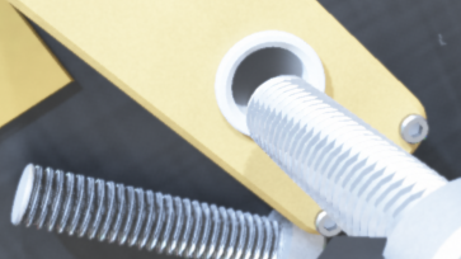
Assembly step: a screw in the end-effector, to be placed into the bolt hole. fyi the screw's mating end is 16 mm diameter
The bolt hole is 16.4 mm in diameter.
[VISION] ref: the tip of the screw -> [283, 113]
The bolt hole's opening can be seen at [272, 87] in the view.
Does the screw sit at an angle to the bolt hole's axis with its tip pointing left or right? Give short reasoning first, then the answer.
Tip at [283, 113]
50 mm back along its center line: [399, 210]
If it were straight, that would be at [375, 213]
The difference has a component of 24.3 px right
At about 6.33 px/mm, that's 24.3 / 6.33 = 3.8 mm
Its back end leans asin(3.8 / 50) = 4° that way, so its tip points left
Answer: Left
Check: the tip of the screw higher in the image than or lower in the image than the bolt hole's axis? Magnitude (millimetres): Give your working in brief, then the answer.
Tip at [283, 113], bolt hole at [272, 87]
Gap along the axis ≈ 10.7 mm
Pushed straight in, it lands at [268, 97]
Its miss has a component of 9.9 px down in the image
Scale that way ≈ 4.67 px/mm
Offset = 9.9 / 4.67 = 2.1 mm
Answer: 2.1 mm lower
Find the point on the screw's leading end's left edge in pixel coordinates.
[247, 119]
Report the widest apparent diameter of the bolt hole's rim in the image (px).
80
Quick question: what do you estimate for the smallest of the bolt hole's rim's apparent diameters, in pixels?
75
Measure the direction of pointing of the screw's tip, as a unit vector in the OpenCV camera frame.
[-0.47, -0.31, 0.82]
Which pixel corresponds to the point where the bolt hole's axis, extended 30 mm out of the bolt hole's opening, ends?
[317, 133]
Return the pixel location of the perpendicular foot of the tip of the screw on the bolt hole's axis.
[287, 102]
